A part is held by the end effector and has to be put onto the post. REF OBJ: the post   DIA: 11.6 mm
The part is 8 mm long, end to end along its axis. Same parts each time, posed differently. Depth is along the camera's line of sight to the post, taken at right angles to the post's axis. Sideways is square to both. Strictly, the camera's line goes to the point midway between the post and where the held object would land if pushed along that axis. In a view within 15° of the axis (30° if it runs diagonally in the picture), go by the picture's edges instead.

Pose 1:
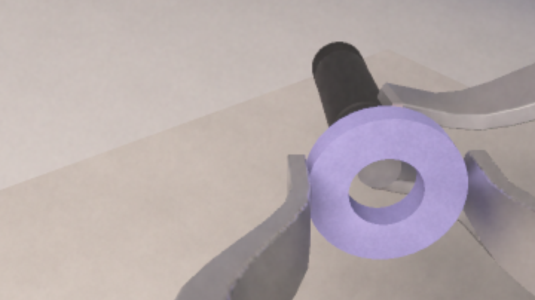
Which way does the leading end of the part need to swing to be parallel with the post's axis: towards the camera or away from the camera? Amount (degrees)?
0°
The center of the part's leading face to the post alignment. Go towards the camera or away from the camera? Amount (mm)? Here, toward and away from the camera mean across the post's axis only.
towards, 2 mm
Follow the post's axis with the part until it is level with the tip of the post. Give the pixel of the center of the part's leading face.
(379, 174)
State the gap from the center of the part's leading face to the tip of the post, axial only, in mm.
1 mm

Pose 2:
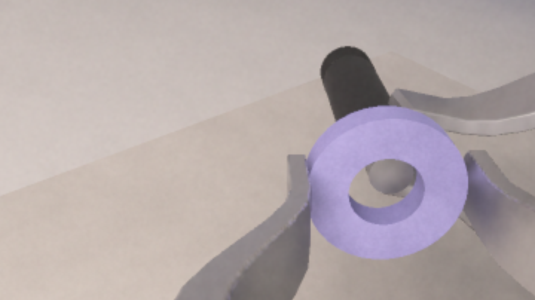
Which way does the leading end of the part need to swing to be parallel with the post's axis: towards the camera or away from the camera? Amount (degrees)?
0°
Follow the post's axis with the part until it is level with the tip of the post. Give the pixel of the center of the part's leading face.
(379, 174)
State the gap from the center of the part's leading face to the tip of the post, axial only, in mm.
1 mm

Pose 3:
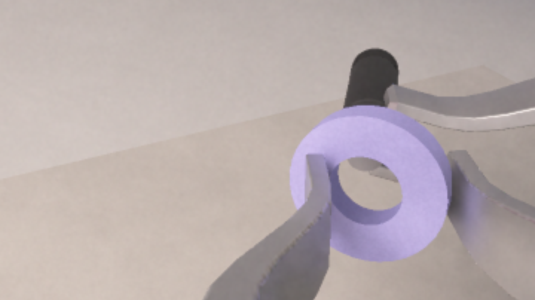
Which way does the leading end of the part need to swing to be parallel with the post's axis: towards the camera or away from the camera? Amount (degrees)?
towards, 1°
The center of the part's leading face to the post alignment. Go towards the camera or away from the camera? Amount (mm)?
away, 7 mm
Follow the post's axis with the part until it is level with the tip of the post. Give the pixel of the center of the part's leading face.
(376, 133)
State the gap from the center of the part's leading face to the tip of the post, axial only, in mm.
29 mm

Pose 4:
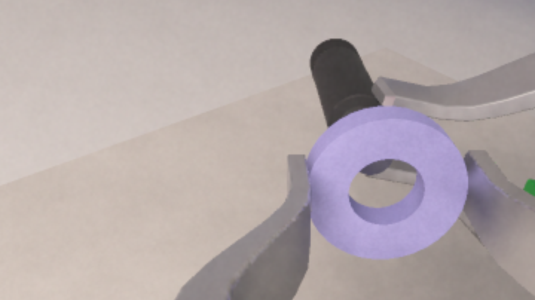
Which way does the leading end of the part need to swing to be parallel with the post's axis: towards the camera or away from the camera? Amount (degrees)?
0°
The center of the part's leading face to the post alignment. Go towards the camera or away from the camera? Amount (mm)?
0 mm
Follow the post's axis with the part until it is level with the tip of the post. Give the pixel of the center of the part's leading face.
(372, 156)
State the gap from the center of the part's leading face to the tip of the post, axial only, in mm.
12 mm

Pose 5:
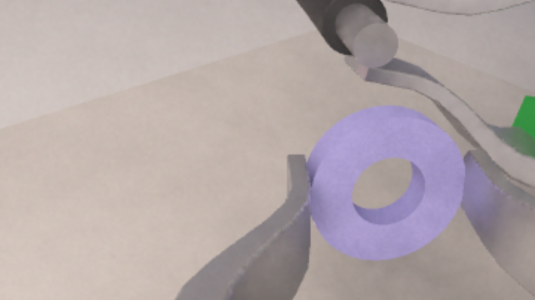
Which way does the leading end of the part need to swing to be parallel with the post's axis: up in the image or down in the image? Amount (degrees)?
up, 1°
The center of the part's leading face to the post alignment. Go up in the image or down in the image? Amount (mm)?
up, 33 mm
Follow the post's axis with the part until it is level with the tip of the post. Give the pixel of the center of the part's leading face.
(369, 162)
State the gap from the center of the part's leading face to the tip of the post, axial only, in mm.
9 mm

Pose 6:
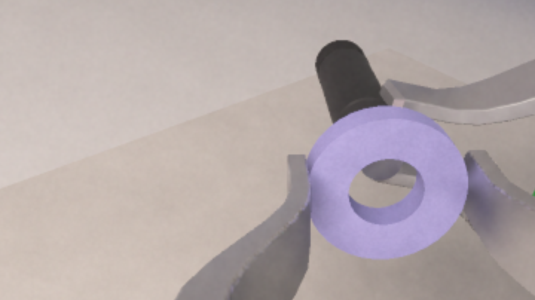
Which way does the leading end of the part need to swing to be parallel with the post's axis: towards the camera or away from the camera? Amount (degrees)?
0°
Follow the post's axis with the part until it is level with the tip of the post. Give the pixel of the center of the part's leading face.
(374, 163)
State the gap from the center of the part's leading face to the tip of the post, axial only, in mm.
7 mm

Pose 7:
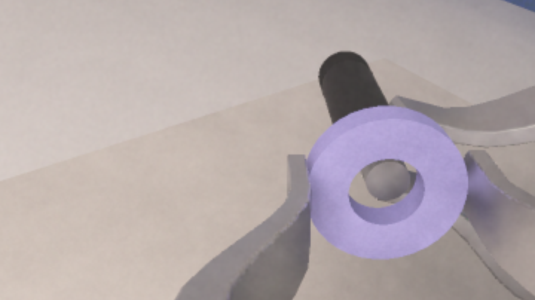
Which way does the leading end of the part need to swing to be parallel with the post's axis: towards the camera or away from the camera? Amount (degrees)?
0°
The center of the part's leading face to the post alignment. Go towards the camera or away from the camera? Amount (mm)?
away, 3 mm
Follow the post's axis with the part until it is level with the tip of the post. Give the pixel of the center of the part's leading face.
(379, 175)
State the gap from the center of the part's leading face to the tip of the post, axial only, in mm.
1 mm

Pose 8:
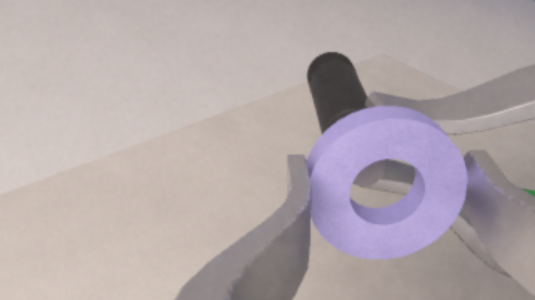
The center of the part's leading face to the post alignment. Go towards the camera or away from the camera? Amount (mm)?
away, 7 mm
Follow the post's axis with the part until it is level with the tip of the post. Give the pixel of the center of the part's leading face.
(366, 145)
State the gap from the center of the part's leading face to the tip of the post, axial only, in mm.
19 mm
